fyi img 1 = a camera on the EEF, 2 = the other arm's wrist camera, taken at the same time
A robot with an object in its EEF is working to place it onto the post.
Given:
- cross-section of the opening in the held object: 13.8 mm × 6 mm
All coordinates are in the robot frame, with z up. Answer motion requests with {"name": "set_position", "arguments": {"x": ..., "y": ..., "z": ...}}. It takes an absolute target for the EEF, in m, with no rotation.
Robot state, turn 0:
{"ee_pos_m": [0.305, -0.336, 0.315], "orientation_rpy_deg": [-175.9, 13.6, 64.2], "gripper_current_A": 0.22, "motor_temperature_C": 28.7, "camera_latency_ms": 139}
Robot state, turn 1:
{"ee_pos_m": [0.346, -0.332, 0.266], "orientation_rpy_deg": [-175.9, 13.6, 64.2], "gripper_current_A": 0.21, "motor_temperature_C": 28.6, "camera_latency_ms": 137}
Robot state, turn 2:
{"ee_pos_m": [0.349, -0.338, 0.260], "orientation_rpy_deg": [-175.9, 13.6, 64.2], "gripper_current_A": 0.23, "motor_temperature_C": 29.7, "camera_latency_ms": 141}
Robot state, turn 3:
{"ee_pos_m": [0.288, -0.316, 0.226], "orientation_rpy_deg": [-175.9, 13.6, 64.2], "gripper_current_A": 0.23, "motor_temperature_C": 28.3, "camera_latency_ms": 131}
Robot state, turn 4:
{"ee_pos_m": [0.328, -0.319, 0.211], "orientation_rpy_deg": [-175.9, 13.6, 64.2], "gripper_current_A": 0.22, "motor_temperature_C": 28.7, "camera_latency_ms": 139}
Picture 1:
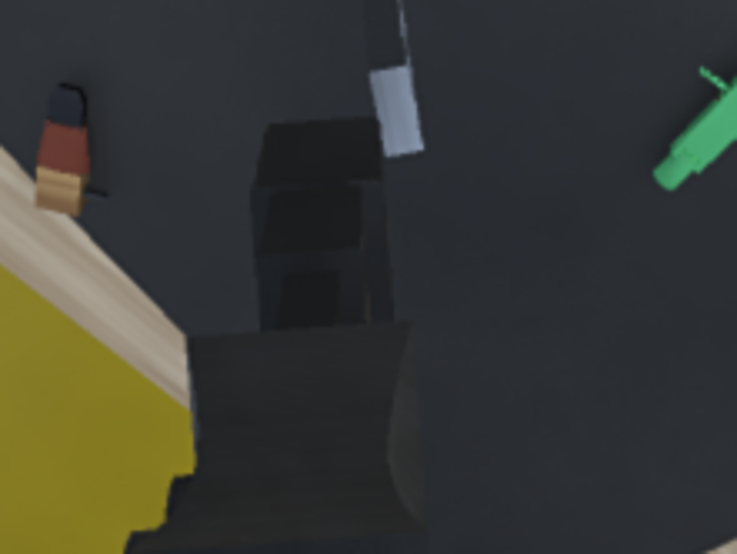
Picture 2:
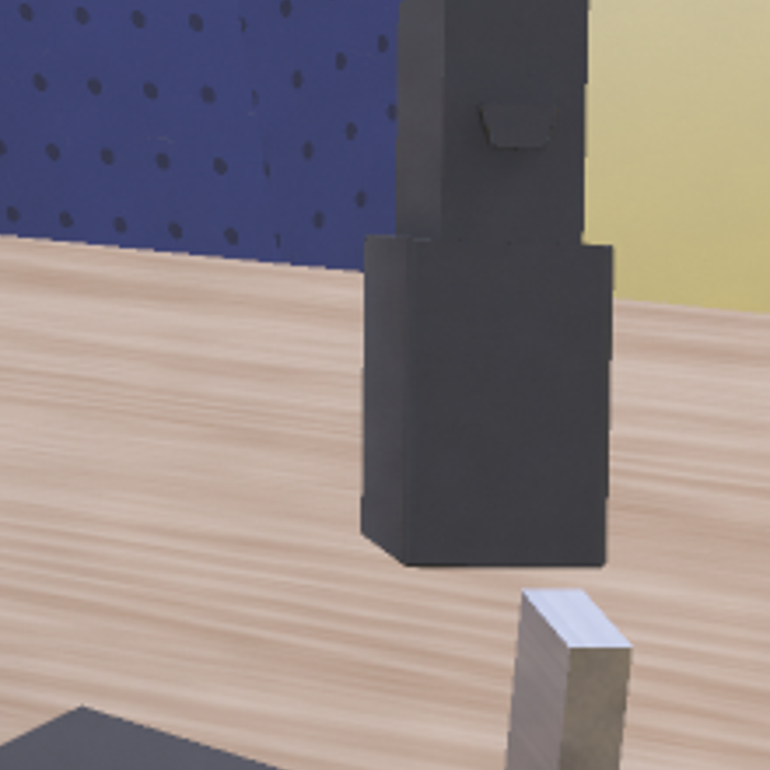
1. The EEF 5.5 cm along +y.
{"name": "set_position", "arguments": {"x": 0.328, "y": -0.264, "z": 0.211}}
